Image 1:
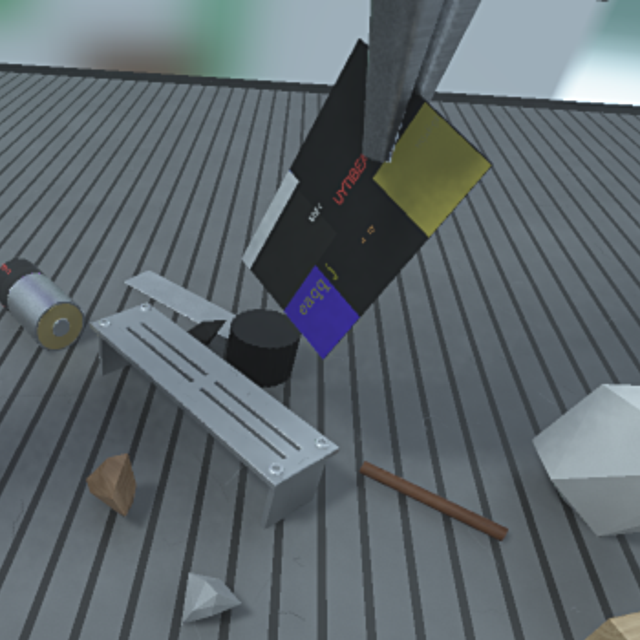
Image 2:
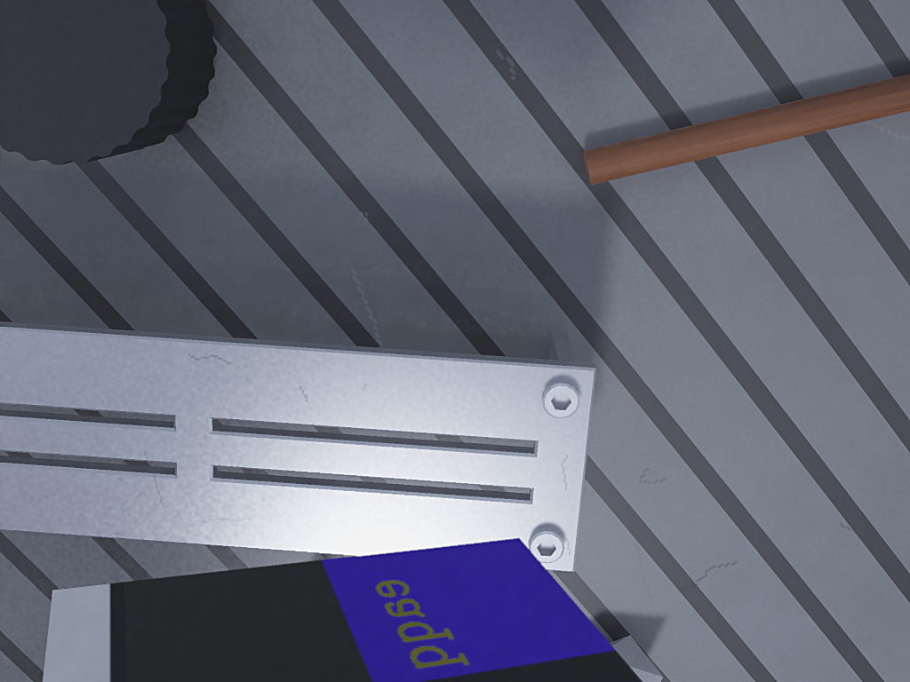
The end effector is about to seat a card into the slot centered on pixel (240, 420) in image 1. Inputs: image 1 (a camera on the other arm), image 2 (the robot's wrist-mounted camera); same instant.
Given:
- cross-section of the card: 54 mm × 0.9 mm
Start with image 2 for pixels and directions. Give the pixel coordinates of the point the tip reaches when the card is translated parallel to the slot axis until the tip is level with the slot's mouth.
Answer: (362, 408)
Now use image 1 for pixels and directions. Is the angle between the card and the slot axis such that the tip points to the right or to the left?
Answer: Left
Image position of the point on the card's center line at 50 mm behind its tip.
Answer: (350, 205)
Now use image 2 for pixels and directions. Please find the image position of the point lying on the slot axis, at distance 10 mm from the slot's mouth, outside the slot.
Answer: (363, 510)
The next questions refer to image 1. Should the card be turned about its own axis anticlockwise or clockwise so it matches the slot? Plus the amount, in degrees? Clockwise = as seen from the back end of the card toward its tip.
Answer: 0.0 degrees
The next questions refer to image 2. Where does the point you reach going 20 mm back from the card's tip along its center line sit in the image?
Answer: (342, 663)
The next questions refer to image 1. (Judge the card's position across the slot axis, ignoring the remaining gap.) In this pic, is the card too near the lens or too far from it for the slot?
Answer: Too far
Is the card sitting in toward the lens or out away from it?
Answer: out
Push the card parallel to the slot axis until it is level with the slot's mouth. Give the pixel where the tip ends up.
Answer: (260, 406)
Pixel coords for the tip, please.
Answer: (281, 307)
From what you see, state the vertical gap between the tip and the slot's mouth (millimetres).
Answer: 51.9 mm
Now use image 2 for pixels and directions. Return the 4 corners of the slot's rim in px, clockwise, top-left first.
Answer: (213, 467), (529, 490), (528, 501), (213, 479)
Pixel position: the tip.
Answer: (304, 564)
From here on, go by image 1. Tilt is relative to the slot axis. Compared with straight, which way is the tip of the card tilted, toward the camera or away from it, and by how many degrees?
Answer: Away from the camera, 13.2°
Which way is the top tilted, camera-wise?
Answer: Toward the camera.
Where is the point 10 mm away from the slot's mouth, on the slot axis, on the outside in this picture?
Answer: (243, 403)
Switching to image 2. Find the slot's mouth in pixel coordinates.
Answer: (370, 484)
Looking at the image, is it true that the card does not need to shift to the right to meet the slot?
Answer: No
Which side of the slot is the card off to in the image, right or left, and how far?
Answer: Left, 5.3 mm
